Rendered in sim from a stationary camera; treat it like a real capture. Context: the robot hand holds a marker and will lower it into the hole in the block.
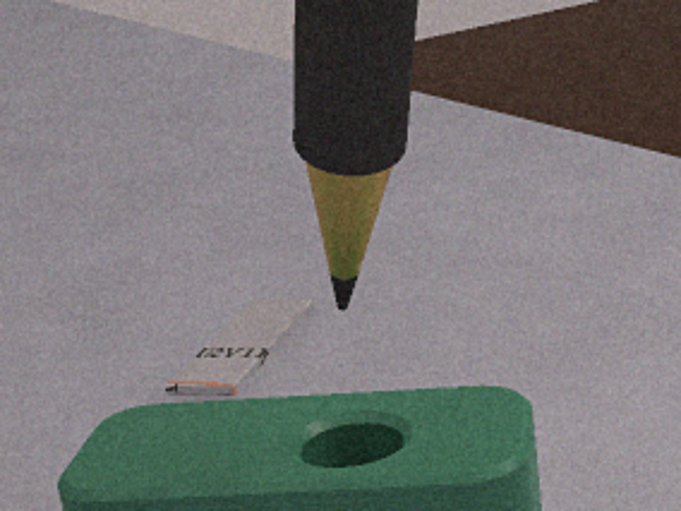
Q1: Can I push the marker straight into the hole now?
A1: No. Swing the marker's rear end 8° left and 23° to the far side, pivoting on its leading end. Shift the marker 1.7 mm left and 3.2 mm to the far side. Then guide it straight in.
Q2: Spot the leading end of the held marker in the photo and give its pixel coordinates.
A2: (342, 306)
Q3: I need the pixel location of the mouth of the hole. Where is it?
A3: (351, 438)
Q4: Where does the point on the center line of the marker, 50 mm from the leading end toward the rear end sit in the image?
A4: (353, 60)
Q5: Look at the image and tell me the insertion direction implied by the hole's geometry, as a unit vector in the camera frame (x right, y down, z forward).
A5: [0.10, 0.93, 0.35]
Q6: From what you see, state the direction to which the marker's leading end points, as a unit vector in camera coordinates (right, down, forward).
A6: [-0.09, 0.73, 0.68]
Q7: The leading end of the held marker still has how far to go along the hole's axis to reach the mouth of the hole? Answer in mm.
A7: 26.4 mm
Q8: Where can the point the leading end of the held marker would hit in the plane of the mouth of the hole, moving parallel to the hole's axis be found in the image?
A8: (361, 444)
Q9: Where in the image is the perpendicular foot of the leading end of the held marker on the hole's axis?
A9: (331, 301)
